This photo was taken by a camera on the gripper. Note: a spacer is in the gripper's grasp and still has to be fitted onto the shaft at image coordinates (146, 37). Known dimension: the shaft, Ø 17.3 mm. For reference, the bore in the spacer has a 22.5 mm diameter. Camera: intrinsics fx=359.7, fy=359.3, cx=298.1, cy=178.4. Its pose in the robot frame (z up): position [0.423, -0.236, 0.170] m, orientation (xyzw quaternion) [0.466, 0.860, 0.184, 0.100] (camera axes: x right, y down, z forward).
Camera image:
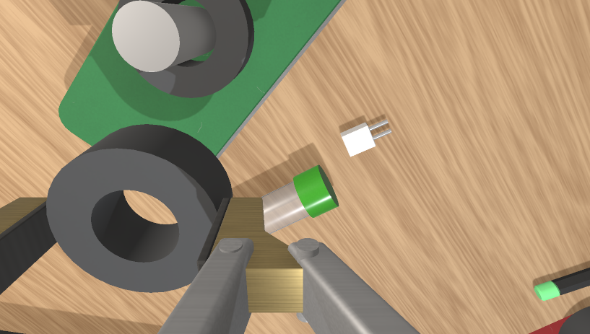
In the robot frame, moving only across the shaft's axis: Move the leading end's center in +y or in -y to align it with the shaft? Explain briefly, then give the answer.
Move right ≈ 2.9 mm, along [-0.55, 0.84, 0.00]
Move down in the image ≈ -44.5 mm, along [0.84, 0.55, 0.00]
y: 2.9 × 0.84 + -44.5 × 0.55 = -22.0 mm
Answer: -y

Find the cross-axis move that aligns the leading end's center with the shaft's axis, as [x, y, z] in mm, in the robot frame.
[-38.9, -21.8, 0.0]

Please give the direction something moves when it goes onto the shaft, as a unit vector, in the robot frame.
[0.00, 0.00, -1.00]

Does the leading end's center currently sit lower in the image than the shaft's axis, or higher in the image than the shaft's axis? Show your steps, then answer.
Leading end at [160, 193], shaft at [146, 37]
Gap along the axis ≈ 1.0 mm
Pushed straight on, it lands at [161, 192]
Its miss has a component of 155.4 px down in the image
Scale that way ≈ 3.49 px/mm
Offset = 155.4 / 3.49 = 44.5 mm
Answer: lower
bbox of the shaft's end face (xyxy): [112, 0, 179, 72]
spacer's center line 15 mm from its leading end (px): [141, 220]
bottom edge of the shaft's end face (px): [151, 72]
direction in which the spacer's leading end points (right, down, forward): [0.00, -0.44, 0.90]
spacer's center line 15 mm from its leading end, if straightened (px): [140, 218]
